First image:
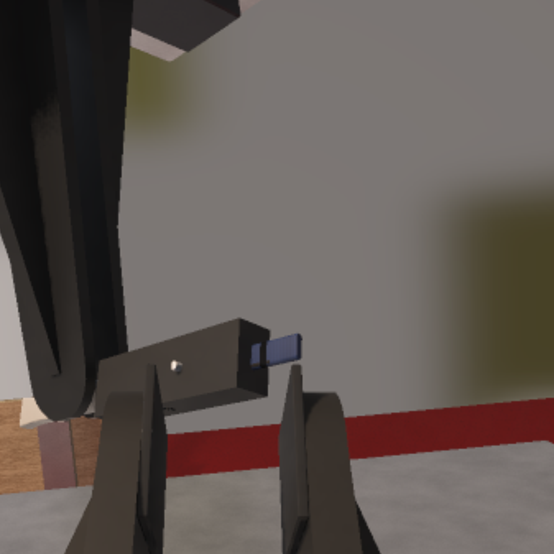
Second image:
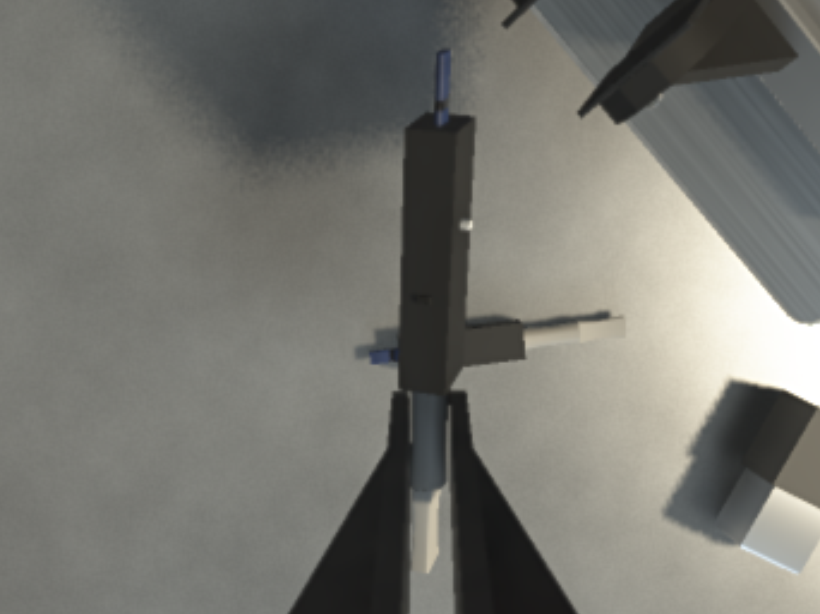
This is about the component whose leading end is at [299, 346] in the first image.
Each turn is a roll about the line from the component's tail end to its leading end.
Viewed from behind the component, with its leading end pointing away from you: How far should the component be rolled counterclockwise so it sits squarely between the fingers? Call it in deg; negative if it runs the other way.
-15
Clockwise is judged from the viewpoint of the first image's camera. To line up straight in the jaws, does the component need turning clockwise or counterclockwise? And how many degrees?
Counterclockwise, 15°
